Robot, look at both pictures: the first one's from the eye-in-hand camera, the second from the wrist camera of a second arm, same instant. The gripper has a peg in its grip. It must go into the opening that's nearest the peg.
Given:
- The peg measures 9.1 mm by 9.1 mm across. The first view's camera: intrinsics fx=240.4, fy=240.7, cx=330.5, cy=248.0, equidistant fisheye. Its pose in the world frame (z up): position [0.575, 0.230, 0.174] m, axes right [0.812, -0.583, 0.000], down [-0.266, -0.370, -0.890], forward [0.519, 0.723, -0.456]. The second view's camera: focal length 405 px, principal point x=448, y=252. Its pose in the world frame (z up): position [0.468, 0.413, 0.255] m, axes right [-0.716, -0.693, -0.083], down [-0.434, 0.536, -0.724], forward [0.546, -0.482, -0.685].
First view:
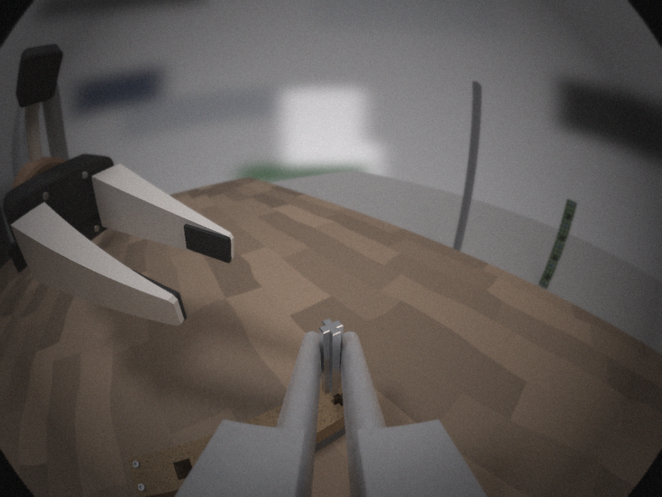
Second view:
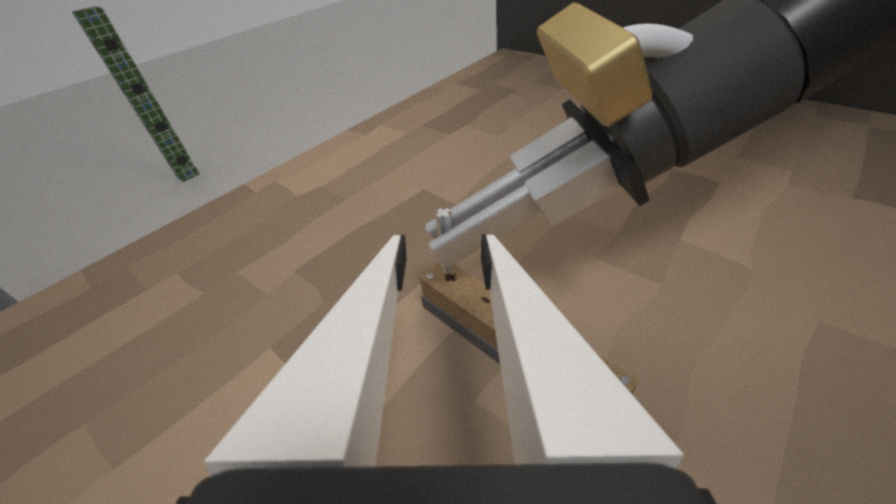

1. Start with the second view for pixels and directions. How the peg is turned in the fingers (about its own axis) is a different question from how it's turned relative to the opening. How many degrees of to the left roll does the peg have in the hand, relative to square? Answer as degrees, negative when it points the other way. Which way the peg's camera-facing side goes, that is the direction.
-30
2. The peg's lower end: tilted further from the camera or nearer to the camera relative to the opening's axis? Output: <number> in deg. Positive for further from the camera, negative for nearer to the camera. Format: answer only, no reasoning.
0
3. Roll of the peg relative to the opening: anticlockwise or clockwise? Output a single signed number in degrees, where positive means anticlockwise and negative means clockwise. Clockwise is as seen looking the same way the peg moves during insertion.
-6
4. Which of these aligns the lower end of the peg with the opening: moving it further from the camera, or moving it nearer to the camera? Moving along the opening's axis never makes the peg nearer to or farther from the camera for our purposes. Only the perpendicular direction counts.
Further
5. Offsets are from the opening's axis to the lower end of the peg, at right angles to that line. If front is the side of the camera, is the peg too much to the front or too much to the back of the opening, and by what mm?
Too much to the front, 4.8 mm.
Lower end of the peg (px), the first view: x=331, y=389
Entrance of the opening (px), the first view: x=339, y=398
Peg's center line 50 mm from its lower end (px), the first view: x=331, y=326
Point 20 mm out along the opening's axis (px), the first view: x=340, y=382
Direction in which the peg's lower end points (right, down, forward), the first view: [0.00, 0.89, 0.46]
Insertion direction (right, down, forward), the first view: [0.00, 0.89, 0.46]
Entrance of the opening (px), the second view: x=450, y=277
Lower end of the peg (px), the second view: x=449, y=270
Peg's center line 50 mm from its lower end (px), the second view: x=443, y=212
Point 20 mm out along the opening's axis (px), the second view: x=448, y=257
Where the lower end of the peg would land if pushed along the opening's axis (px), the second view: x=451, y=282
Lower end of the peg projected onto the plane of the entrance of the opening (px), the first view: x=331, y=398
